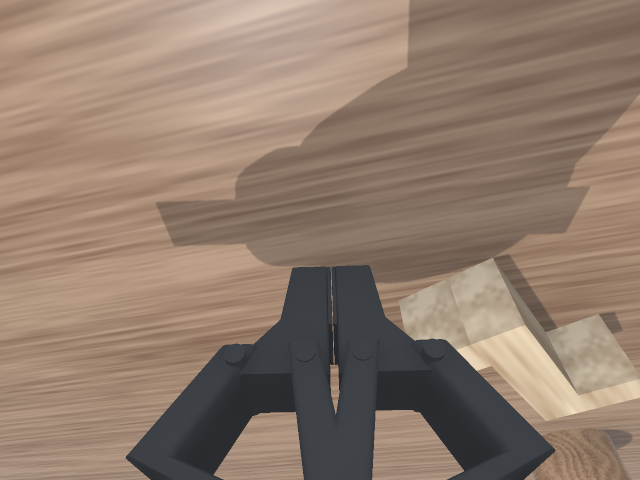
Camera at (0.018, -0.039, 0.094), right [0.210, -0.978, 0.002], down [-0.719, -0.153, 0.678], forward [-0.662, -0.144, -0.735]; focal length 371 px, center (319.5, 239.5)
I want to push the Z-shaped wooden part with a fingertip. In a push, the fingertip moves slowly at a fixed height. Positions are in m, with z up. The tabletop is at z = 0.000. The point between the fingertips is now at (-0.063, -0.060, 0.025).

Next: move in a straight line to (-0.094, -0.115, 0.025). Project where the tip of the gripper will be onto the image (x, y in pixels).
(457, 361)

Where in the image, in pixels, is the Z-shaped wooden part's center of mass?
(521, 347)

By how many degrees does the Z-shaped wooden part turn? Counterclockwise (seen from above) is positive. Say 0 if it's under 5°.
11

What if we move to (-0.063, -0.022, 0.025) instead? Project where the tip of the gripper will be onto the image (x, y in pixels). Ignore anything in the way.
(194, 270)
